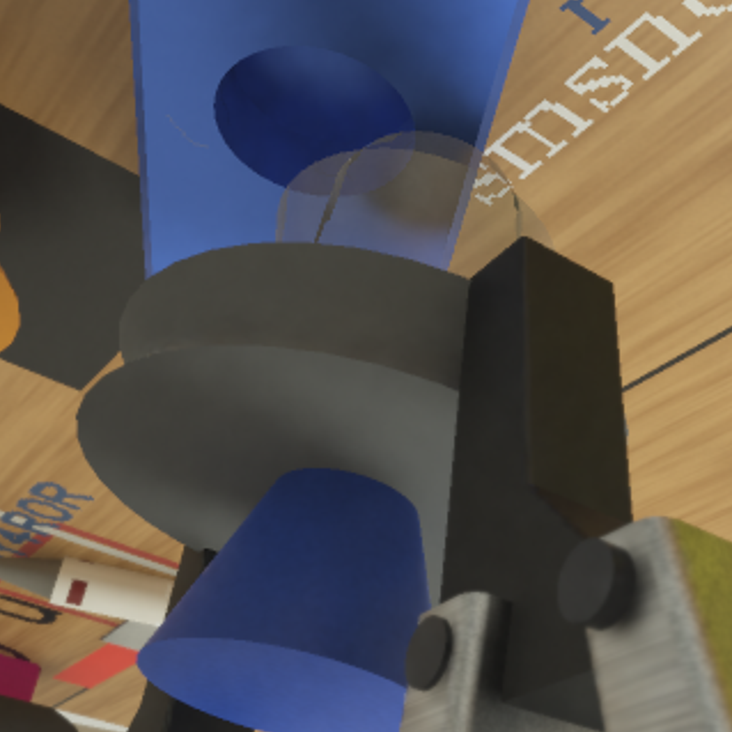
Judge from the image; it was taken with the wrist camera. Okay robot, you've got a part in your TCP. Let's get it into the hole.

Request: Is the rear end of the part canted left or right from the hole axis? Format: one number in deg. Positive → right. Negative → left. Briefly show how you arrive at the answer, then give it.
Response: Leading end at (433, 192)
50 mm back along its center line: (324, 585)
If it were straight, that would be at (378, 589)
The difference has a component of 53.5 px left
At about 10.95 px/mm, that's 53.5 / 10.95 = 4.9 mm
Its rear end leans asin(4.9 / 50) = 6° that way, so its leading end points right
Final answer: -6
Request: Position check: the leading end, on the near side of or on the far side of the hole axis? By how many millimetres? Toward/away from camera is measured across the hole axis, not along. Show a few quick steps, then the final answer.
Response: Leading end at (433, 192), hole at (315, 126)
Gap along the axis ≈ 1.3 mm
Pushed straight in, it lands at (434, 184)
Its miss has a component of 32.2 px to the far side
Scale that way ≈ 6.07 px/mm
Offset = 32.2 / 6.07 = 5.3 mm
Final answer: Far side, 5.3 mm
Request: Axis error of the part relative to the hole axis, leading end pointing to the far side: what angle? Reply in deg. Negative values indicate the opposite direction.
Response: -2
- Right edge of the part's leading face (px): (511, 214)
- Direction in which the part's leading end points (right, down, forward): [0.17, -0.80, 0.58]
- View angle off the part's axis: 48°
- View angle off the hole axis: 45°
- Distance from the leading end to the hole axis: 15.6 mm
